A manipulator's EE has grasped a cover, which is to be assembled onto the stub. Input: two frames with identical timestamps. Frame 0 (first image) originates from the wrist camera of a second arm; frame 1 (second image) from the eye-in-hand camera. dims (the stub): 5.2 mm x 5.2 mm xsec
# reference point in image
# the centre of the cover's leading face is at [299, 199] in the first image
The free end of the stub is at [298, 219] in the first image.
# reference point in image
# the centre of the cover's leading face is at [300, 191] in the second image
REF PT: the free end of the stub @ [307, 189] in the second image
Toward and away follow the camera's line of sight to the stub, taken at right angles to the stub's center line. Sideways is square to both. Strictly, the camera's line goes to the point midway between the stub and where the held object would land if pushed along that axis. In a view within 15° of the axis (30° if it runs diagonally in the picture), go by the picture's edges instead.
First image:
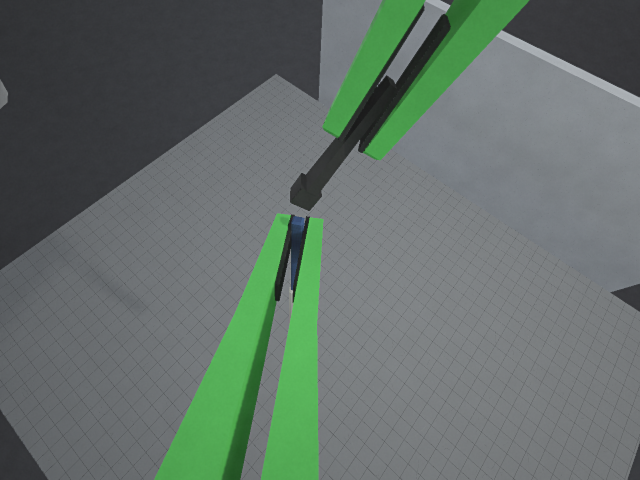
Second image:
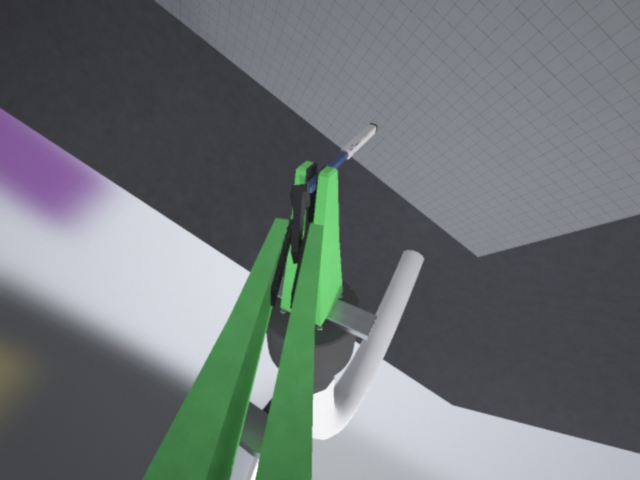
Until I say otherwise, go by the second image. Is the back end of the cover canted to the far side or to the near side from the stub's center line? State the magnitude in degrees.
near side, 21°

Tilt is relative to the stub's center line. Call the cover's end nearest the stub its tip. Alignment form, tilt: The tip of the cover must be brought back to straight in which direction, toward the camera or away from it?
The tip must be brought back 21° toward the camera.

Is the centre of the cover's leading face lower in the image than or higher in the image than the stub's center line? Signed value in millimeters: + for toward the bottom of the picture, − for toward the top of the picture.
-1.9

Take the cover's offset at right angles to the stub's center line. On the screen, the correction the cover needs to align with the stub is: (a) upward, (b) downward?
(b) downward

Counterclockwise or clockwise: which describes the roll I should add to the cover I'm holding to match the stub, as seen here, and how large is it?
Clockwise, 13°.

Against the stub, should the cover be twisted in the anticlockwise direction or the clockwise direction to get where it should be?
clockwise

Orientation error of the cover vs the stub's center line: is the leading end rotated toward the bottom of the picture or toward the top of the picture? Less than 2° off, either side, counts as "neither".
up

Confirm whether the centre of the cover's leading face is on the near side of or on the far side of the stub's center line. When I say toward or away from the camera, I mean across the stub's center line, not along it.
near side

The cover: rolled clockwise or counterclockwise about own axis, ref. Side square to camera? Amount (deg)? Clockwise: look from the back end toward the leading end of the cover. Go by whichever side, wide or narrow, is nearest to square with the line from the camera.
counterclockwise, 12°

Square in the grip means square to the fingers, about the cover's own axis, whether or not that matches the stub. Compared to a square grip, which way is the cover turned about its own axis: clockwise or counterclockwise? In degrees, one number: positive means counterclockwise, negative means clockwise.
13

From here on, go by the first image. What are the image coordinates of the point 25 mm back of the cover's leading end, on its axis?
[333, 157]

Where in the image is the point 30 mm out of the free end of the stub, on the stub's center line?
[299, 161]

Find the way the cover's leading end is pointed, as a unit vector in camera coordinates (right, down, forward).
[-0.54, 0.56, 0.62]

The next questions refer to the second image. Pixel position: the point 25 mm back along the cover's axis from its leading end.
[298, 215]

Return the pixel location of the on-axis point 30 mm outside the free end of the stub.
[279, 215]

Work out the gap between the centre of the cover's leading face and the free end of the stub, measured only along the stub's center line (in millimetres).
8.6 mm

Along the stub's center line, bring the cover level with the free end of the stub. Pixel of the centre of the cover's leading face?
[307, 184]

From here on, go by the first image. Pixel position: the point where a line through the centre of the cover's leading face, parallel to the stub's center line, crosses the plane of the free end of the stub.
[299, 214]
